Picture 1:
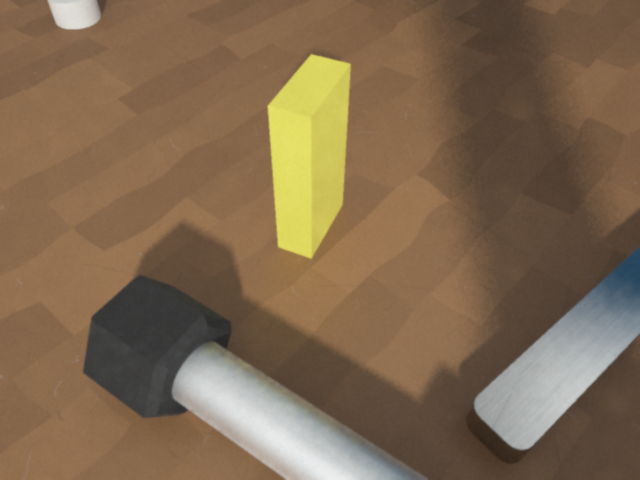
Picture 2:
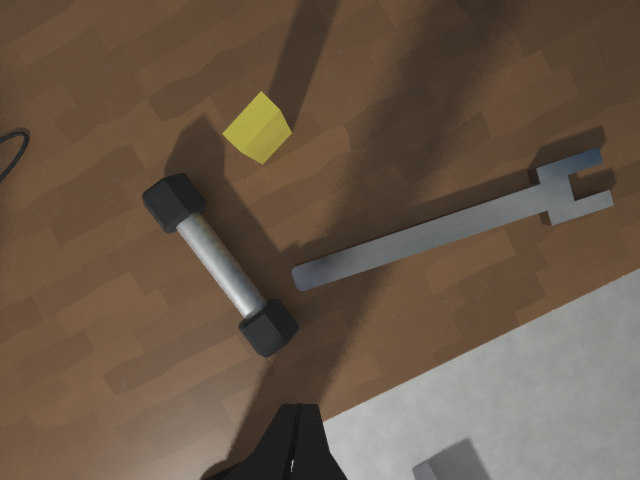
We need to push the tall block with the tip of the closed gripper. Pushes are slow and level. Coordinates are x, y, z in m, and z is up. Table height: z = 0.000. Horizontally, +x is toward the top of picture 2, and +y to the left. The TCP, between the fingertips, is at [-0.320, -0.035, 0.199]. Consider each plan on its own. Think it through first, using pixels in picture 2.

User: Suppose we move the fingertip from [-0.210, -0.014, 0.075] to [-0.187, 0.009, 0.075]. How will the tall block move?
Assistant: Center of mass: [261, 133]
Path: [282, 154] to [249, 121]
The push is 0.075 m up, and the edge of the base is 0.009 m past the center of mass.
Tipping takes table friction over about 0.1, and most tables have more.
Answer: It starts to tip over.

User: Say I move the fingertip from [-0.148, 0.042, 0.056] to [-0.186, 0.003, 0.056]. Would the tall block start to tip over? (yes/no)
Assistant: Center of mass: [261, 133]
Path: [208, 70] to [262, 124]
The push is 0.056 m up, and the edge of the base is 0.009 m past the center of mass.
Tipping takes table friction over about 0.2, and most tables have more.
Answer: yes

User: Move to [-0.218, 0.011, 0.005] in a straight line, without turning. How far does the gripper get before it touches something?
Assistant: Path of the gripper's tip: [300, 408] to [264, 174]
Height above the table: 0.199 m to 0.005 m
After 0.210 m, the body of the gripper hits the tall block at [240, 152].
Answer: About 0.210 m

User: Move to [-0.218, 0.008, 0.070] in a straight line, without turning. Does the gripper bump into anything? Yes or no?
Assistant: Path of the gripper's tip: [300, 408] to [253, 166]
Height above the table: 0.199 m to 0.070 m
Nothing is in the way.
Answer: No
